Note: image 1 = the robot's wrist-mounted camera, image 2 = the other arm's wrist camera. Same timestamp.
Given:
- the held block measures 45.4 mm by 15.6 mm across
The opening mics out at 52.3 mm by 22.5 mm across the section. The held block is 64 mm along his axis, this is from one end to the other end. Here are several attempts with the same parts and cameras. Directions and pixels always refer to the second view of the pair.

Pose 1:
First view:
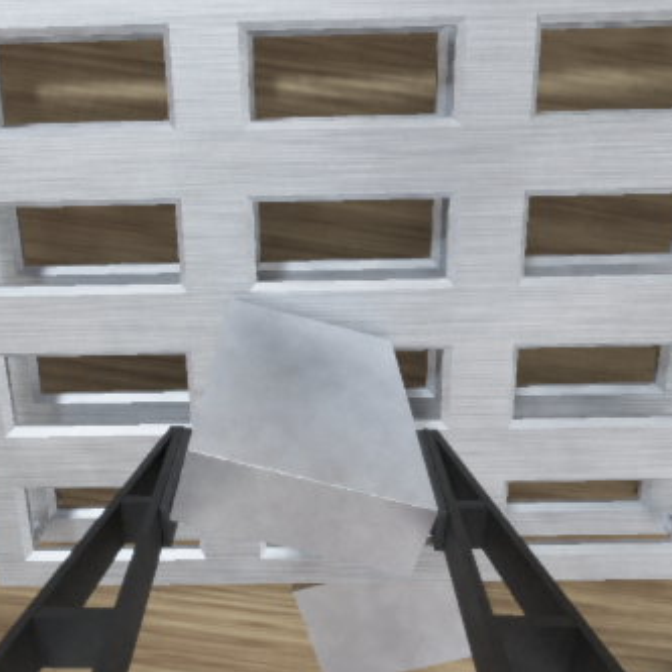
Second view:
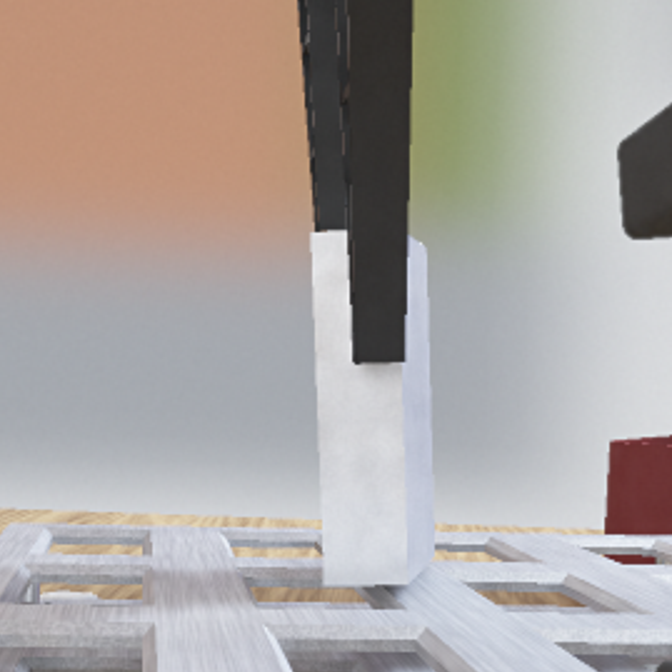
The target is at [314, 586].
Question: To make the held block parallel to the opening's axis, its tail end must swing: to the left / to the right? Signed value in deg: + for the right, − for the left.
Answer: 4

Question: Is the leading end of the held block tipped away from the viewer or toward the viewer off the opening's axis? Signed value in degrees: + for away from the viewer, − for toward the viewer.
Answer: 0

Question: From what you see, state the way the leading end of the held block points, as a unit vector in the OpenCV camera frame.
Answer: [0.04, 0.99, 0.13]

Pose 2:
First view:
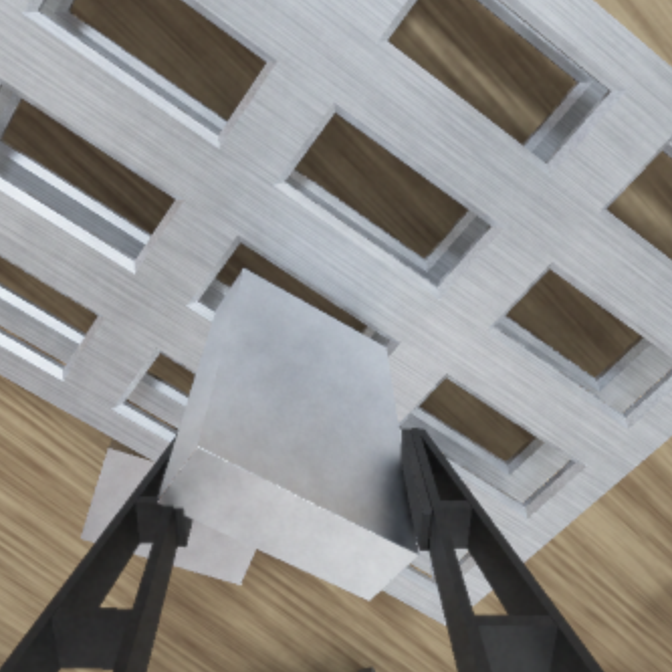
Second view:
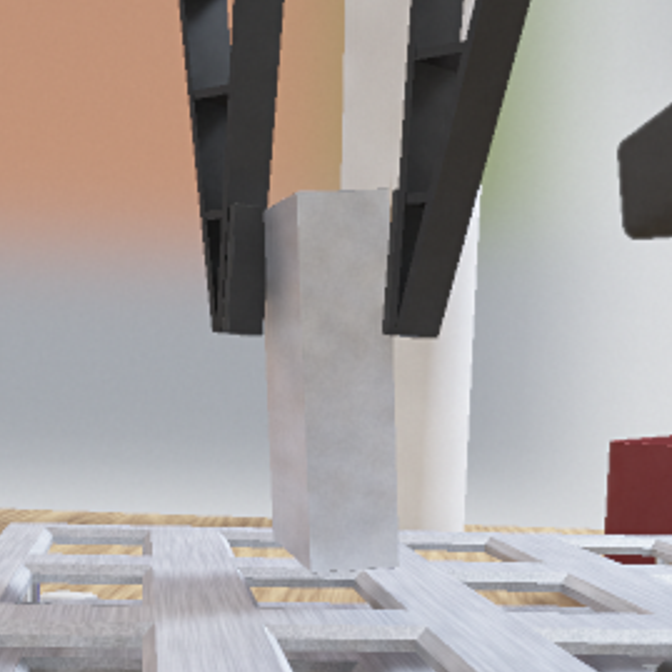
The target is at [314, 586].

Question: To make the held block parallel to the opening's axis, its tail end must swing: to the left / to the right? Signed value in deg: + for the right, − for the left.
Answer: 4

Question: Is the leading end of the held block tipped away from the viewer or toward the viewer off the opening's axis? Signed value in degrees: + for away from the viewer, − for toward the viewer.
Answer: 2

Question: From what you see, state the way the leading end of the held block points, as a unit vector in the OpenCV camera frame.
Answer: [0.04, 0.98, 0.17]
